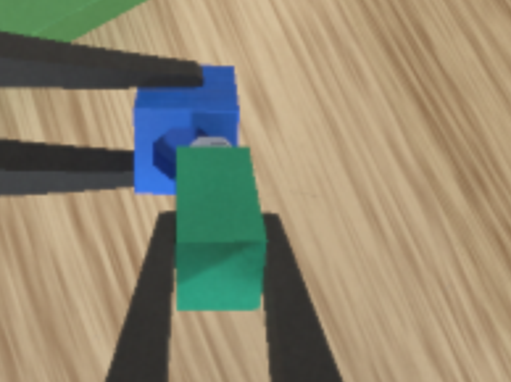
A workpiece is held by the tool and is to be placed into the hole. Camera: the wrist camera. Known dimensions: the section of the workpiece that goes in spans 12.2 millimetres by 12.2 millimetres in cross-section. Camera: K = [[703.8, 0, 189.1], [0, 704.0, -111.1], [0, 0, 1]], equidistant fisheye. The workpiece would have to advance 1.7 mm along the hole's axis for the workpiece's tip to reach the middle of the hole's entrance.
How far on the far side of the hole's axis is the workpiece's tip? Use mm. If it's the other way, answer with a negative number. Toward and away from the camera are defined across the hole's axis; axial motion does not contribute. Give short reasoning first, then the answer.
Tip at [209, 160], hole at [185, 155]
Gap along the axis ≈ 1.7 mm
Pushed straight in, it lands at [209, 156]
Its miss has a component of 1.8 px away from the camera
Scale that way ≈ 3.96 px/mm
Offset = 1.8 / 3.96 = 0.5 mm
Answer: +0.5
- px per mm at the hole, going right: 4.8
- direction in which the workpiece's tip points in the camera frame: [-0.02, -0.19, 0.98]
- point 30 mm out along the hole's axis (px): [183, 244]
